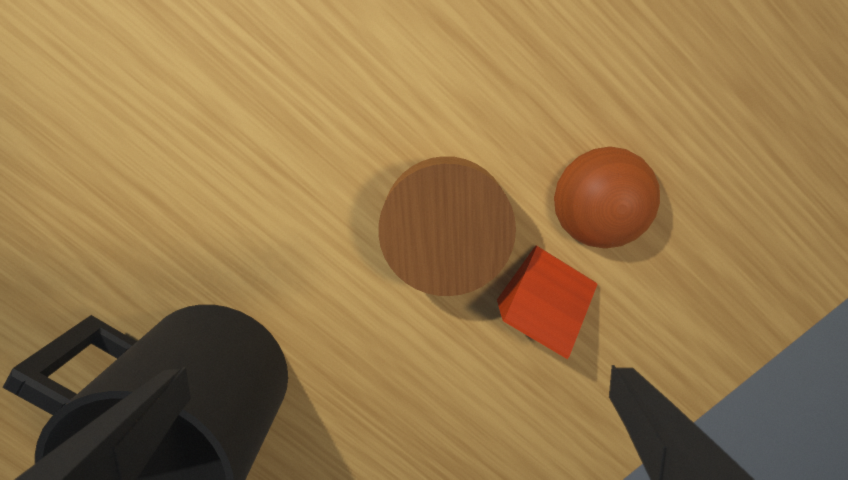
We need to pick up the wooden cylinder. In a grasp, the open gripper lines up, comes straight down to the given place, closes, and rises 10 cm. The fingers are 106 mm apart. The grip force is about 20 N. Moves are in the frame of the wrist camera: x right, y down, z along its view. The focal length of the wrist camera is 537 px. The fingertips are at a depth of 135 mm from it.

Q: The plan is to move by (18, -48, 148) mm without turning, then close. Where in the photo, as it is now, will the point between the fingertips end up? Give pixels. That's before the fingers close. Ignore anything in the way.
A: (445, 216)

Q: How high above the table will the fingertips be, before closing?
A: 10 mm

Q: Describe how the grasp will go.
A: It's held firmly, and lifts cleanly.

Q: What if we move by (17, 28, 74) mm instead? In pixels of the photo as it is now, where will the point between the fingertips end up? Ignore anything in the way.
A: (449, 405)

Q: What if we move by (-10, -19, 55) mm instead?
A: (376, 288)

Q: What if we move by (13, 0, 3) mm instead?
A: (447, 378)

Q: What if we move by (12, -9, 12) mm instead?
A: (442, 339)

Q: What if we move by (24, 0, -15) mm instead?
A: (502, 399)

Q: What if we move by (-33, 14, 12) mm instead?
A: (278, 420)
